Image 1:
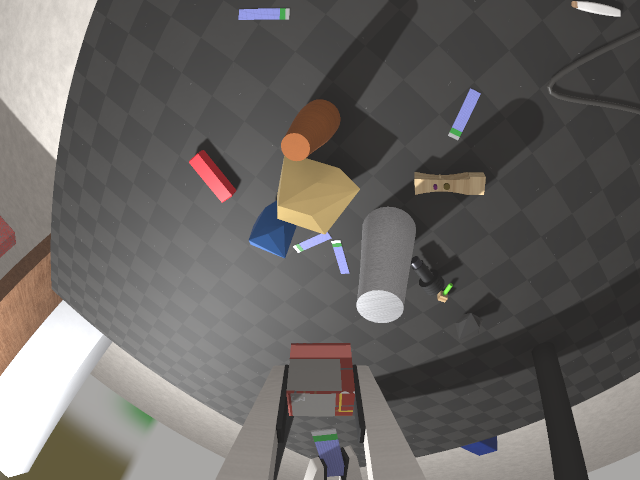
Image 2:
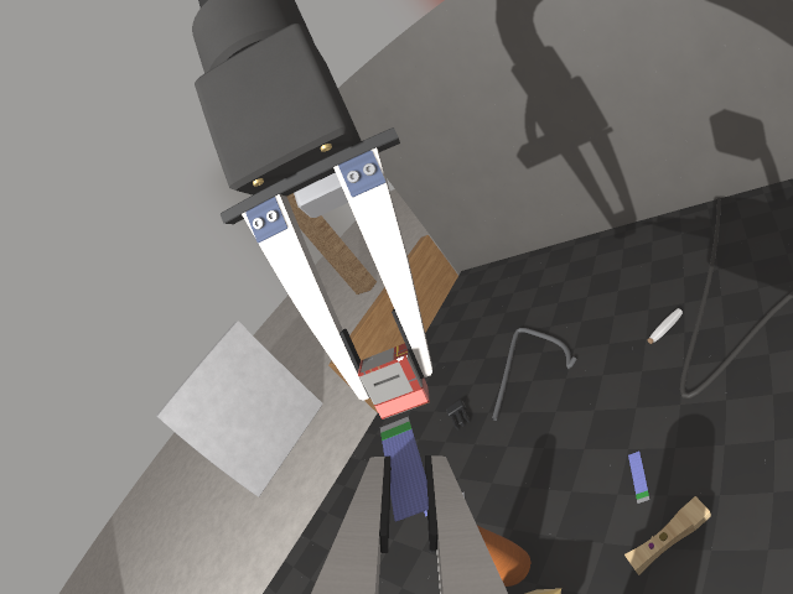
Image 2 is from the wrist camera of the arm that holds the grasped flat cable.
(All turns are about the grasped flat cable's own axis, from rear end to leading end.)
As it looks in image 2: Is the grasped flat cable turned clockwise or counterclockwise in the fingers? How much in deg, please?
21° counterclockwise

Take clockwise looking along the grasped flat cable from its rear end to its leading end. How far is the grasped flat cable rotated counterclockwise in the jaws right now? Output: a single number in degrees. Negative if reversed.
21

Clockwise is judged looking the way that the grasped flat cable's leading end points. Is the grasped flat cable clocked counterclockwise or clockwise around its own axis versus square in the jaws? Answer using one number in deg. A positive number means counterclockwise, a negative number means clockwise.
21
